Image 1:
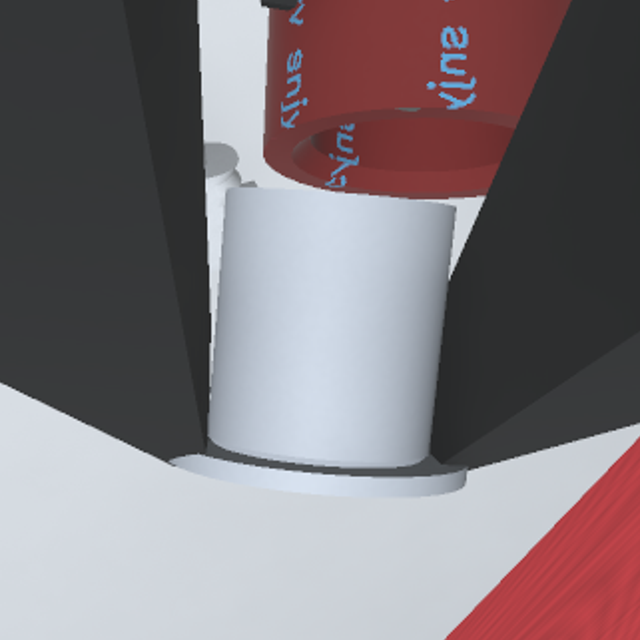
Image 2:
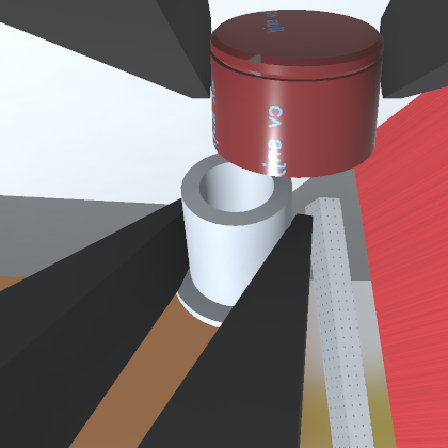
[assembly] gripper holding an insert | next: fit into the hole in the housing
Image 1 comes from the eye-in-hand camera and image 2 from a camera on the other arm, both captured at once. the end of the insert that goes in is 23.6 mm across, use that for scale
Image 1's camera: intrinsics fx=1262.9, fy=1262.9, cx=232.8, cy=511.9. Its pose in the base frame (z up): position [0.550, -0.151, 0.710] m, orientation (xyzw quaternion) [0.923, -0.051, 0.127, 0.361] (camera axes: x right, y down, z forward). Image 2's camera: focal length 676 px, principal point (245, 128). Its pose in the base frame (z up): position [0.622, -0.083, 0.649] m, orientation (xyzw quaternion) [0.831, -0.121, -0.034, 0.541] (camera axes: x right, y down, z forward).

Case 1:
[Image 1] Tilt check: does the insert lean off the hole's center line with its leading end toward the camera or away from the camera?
Toward
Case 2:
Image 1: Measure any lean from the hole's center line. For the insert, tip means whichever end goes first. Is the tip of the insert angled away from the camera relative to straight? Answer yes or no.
no
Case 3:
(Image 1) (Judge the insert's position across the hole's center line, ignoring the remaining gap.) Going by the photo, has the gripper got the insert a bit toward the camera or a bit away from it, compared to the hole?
A bit toward the camera, 12 mm.
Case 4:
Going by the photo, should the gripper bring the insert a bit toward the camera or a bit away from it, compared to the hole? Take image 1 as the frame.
A bit away from the camera, 12 mm.
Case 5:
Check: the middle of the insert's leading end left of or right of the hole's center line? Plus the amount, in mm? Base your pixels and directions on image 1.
Left, 8 mm
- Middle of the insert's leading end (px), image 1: (340, 198)
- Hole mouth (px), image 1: (420, 159)
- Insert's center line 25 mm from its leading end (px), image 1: (317, 439)
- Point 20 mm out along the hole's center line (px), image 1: (412, 339)
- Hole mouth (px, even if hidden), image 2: (293, 138)
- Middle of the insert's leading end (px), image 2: (236, 185)
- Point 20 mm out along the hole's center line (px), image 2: (290, 216)
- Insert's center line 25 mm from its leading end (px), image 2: (240, 264)
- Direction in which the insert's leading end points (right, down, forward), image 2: [-0.03, -0.79, -0.61]
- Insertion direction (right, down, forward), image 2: [0.00, -0.90, -0.43]
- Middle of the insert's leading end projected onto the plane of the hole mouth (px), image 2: (236, 154)
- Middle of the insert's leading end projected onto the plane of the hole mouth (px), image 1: (343, 125)
